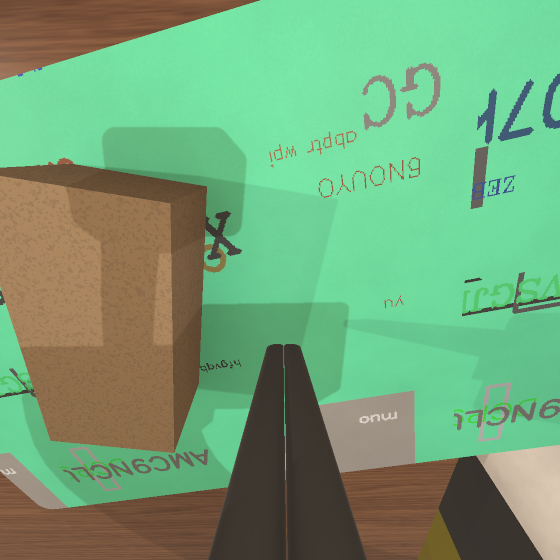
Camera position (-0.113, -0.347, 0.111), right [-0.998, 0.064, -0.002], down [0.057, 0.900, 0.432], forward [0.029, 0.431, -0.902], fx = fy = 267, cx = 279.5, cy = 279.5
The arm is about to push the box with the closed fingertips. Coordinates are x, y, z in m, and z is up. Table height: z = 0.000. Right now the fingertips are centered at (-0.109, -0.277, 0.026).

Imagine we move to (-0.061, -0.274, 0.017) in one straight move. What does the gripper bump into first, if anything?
The box
